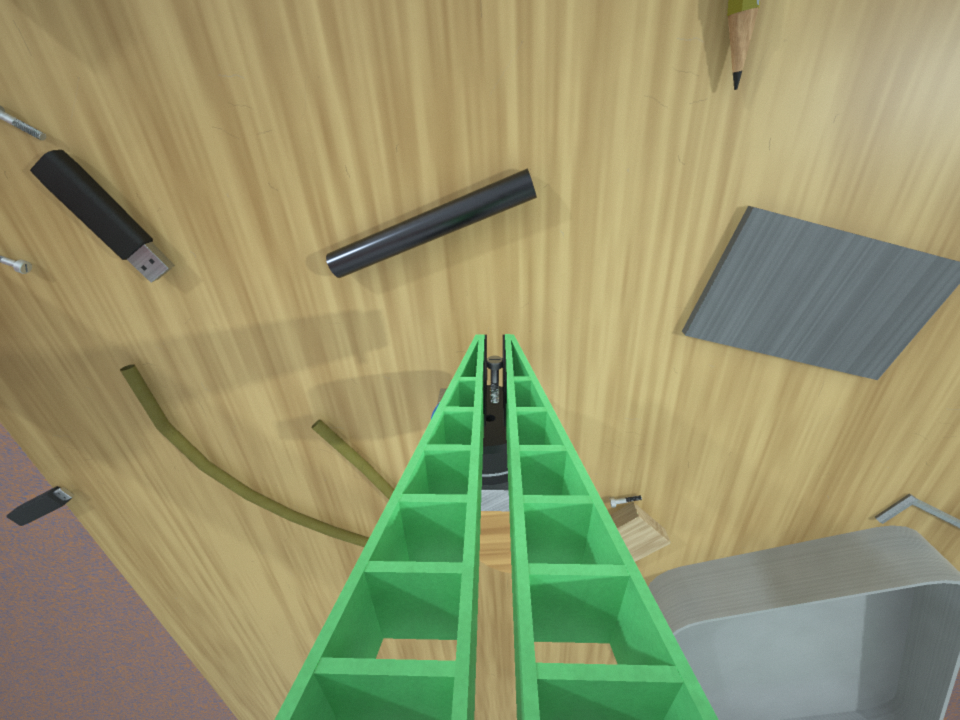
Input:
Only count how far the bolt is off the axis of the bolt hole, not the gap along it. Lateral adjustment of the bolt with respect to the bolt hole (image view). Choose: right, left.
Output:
Left
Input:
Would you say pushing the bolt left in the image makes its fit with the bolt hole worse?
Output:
No
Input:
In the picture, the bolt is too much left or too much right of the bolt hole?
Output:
Too much right
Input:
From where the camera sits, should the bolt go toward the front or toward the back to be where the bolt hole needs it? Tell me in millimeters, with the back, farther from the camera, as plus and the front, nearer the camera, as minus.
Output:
+4.2 mm
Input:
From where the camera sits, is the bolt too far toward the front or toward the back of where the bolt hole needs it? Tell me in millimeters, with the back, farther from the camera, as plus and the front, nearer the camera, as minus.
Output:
-4.2 mm
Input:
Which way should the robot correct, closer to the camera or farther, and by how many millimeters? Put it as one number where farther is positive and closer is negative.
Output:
+4.2 mm
